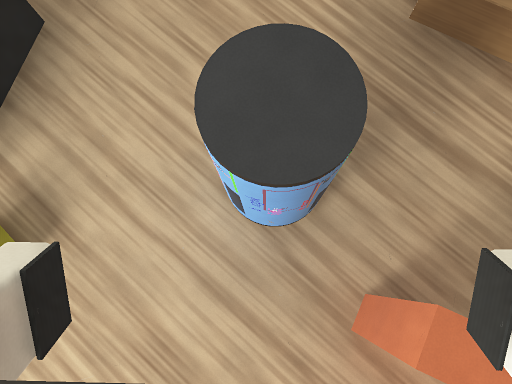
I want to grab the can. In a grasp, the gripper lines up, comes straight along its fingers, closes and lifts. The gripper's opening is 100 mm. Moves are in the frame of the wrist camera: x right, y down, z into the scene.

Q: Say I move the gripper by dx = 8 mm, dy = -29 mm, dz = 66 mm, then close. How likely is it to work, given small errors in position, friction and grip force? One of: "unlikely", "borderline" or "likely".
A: borderline

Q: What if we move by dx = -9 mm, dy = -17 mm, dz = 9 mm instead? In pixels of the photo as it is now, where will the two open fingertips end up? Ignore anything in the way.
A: (46, 212) and (419, 217)

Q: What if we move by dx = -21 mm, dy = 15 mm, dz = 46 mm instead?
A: (68, 295) and (344, 300)
